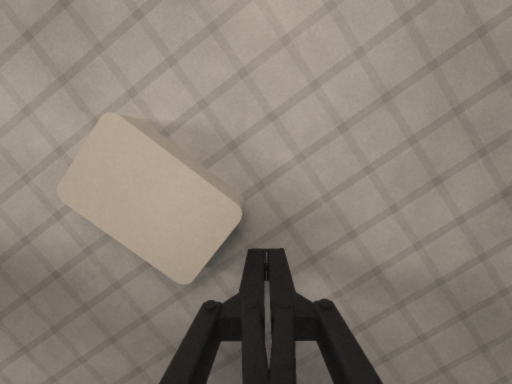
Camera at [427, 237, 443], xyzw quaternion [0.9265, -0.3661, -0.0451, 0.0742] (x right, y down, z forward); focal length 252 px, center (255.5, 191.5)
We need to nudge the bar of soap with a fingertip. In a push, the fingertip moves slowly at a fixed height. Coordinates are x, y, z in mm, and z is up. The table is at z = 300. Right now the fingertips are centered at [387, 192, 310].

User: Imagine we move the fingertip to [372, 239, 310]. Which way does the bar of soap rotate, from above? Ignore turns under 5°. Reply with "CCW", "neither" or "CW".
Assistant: neither

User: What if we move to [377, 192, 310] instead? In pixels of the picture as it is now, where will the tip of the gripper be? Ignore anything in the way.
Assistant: [253, 268]

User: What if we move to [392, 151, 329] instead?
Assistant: [330, 325]

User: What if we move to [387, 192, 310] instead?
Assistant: [266, 257]
